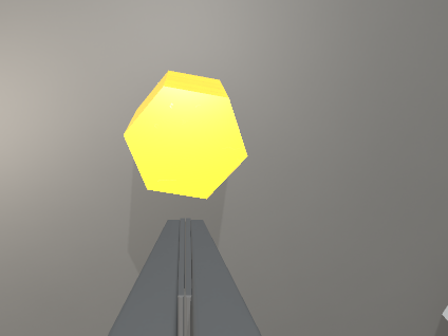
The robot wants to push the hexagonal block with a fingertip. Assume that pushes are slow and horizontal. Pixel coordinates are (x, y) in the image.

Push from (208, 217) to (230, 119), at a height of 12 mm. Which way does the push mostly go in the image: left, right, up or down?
up

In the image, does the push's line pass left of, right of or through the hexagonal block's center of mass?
Right of it

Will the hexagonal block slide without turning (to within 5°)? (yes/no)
no
